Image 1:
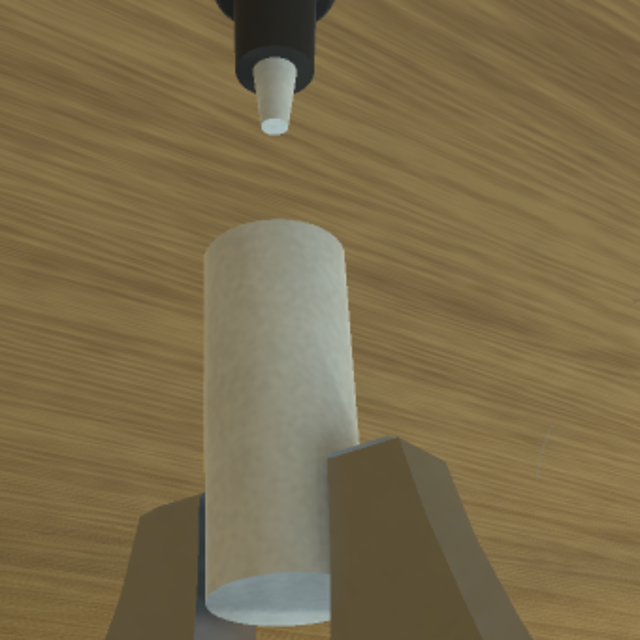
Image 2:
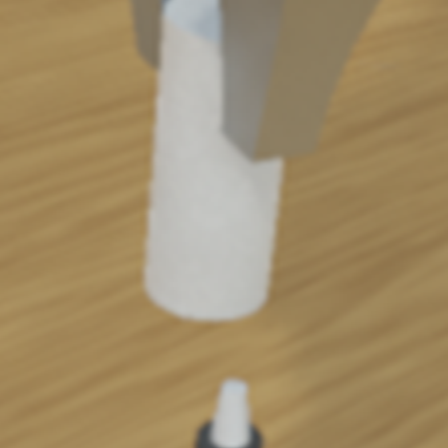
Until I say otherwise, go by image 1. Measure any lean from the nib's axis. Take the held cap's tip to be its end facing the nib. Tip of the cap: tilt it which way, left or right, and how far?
2° to the right
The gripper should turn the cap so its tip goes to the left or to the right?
So the tip goes to the right.
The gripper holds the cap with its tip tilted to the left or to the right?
The tip is tilted to the left.
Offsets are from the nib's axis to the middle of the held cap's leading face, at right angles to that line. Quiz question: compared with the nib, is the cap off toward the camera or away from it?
Away from it
